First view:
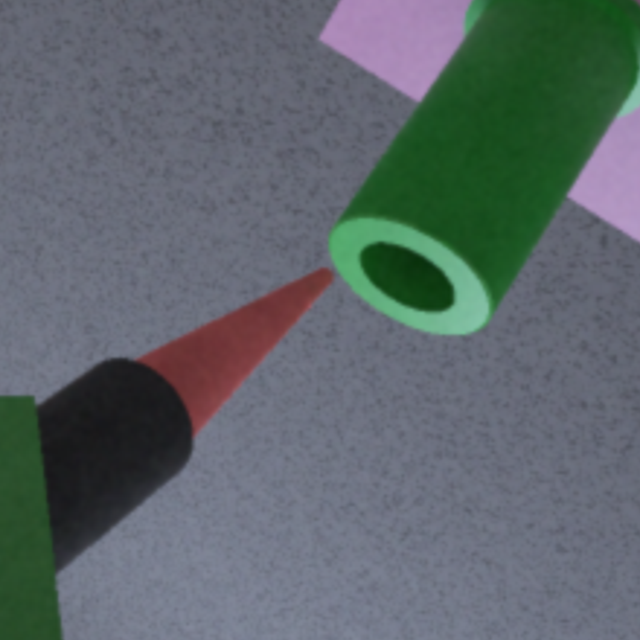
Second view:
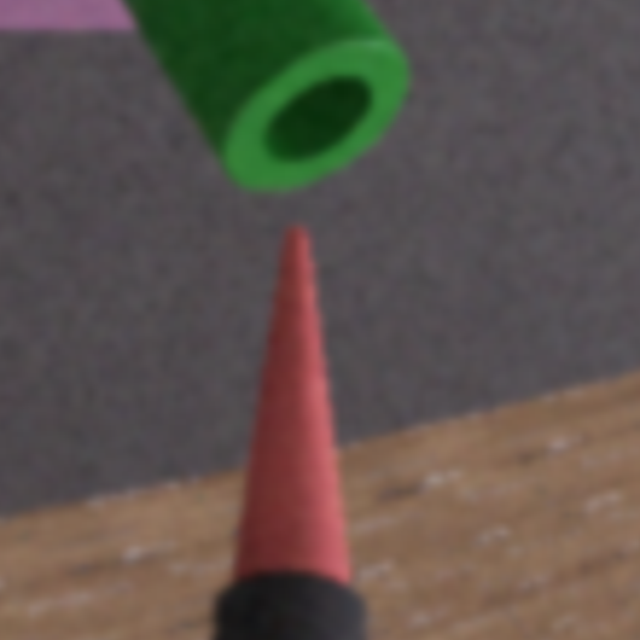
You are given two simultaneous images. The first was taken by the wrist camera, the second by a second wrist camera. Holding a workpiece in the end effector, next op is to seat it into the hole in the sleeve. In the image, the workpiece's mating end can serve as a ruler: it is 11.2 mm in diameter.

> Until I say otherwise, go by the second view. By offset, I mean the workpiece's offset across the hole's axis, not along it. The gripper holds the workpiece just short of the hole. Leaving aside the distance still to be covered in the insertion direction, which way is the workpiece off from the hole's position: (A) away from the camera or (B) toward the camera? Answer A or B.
A

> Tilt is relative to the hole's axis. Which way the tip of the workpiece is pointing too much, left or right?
It points too much to the right.

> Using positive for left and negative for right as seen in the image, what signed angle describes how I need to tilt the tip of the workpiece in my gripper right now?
26°

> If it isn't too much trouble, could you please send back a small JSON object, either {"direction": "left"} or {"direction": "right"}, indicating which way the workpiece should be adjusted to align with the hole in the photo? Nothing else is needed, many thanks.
{"direction": "right"}

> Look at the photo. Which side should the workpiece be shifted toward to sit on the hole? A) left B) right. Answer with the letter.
B

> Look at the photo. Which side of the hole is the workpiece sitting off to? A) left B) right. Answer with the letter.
A

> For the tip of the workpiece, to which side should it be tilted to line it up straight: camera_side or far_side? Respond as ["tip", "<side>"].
["tip", "camera_side"]

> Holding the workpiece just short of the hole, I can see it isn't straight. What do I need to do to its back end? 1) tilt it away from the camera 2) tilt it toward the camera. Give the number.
1

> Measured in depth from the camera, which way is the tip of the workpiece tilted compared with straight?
Away from the camera
